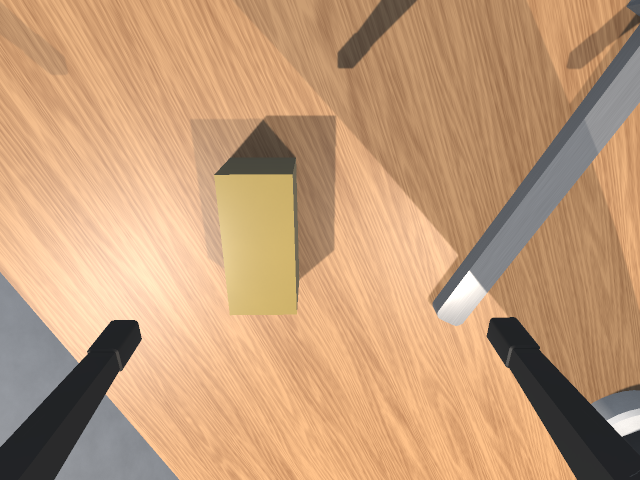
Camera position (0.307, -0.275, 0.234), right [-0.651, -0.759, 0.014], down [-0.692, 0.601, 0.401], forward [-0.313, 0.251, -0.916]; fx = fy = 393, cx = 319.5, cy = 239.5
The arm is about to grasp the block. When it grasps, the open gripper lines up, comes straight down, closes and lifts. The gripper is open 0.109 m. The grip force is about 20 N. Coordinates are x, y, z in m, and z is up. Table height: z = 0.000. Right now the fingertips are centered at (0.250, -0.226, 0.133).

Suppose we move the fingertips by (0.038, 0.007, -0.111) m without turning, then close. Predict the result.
It's held firmly, and lifts cleanly.

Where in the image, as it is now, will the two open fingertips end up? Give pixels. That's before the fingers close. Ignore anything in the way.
(159, 170) and (358, 170)

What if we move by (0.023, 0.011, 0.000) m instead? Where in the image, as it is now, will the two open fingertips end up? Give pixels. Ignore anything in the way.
(55, 303) and (416, 300)
